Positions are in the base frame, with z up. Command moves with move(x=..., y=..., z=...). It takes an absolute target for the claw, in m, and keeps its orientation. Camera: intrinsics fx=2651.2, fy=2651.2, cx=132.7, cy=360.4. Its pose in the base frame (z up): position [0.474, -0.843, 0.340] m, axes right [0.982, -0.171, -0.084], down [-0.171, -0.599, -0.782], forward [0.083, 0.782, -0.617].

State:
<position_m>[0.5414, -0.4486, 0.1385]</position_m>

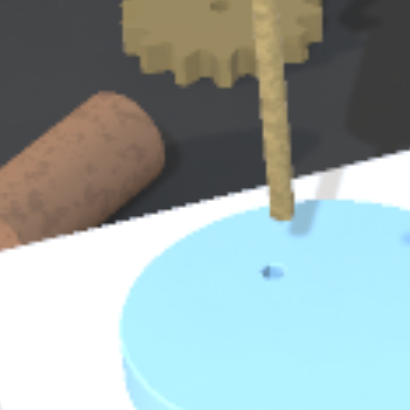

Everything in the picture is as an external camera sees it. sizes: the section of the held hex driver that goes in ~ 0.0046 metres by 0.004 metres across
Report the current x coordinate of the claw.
0.5414 m
